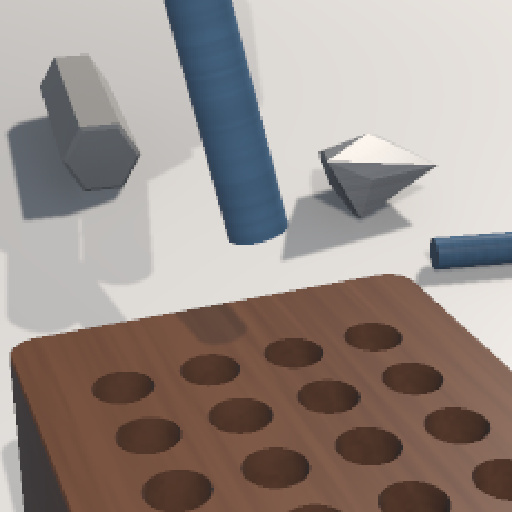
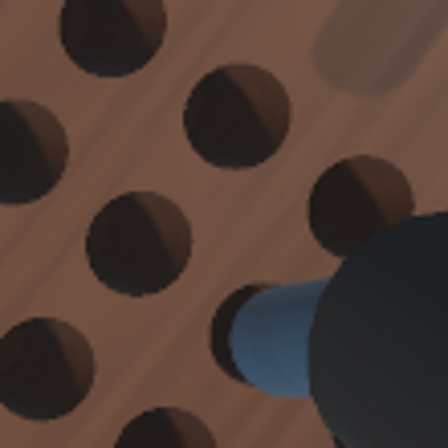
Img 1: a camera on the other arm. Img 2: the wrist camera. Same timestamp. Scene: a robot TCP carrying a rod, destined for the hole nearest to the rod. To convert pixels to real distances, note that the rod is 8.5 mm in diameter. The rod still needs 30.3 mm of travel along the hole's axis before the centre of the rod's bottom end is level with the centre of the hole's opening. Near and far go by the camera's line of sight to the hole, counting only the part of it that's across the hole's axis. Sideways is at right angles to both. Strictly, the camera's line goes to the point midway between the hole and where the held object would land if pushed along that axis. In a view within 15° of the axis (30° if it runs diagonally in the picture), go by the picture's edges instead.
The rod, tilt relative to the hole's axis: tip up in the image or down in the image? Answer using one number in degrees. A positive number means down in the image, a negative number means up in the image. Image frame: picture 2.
10
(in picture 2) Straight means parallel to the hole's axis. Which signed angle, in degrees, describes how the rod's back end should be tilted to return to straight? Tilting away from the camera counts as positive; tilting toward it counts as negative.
+9°
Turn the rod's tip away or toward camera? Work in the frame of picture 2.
toward
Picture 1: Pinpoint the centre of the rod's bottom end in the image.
x=258, y=231
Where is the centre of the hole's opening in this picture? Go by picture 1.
x=240, y=415
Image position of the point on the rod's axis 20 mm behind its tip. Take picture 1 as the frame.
x=222, y=93
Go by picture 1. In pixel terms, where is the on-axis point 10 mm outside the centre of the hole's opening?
x=239, y=355
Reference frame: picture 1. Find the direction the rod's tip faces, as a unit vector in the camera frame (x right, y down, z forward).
[0.24, 0.92, 0.33]
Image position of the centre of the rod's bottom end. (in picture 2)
x=288, y=341
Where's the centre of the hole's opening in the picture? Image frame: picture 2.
x=139, y=243
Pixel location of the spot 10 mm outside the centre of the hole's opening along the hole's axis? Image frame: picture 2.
x=183, y=259
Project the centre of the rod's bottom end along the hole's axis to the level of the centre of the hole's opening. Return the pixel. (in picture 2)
x=137, y=282
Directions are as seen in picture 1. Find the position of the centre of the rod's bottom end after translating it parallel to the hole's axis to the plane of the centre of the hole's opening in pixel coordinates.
x=260, y=422
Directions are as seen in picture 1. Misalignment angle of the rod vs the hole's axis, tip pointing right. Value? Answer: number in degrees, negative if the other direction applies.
13
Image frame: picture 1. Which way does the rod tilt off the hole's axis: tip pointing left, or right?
right
